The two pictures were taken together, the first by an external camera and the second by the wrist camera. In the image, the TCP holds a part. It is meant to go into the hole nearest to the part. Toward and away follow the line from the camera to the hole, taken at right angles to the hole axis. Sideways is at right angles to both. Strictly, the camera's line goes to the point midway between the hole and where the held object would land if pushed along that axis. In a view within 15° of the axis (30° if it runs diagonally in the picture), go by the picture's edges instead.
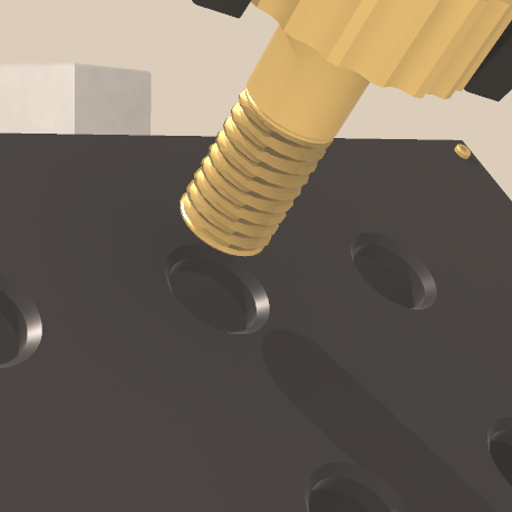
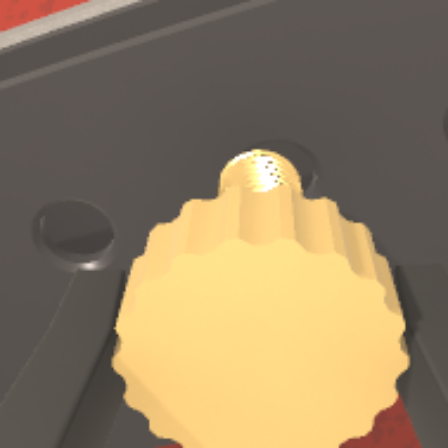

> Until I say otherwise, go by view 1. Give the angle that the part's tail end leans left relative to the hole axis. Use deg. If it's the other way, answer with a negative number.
3

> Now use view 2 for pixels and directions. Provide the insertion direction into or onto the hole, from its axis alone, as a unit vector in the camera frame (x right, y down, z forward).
[-0.01, -0.40, 0.92]

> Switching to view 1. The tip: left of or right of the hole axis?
left

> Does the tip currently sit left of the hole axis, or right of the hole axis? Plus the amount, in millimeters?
left, 6.7 mm

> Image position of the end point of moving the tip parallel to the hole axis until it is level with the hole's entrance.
[195, 264]

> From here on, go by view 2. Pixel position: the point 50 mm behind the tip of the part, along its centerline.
[260, 304]

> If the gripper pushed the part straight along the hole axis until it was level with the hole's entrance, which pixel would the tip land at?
[259, 162]

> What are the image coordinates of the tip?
[260, 186]

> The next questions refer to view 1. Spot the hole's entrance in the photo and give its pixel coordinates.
[218, 288]

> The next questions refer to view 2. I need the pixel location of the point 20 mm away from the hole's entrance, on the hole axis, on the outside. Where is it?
[278, 225]

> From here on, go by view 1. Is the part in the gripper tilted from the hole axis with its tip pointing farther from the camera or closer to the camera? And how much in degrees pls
closer, 4°

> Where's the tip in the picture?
[221, 225]

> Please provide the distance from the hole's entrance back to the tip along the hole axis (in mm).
12.0 mm

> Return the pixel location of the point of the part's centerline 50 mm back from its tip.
[348, 13]

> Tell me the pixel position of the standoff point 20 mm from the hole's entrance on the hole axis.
[265, 221]

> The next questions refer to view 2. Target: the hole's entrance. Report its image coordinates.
[276, 182]
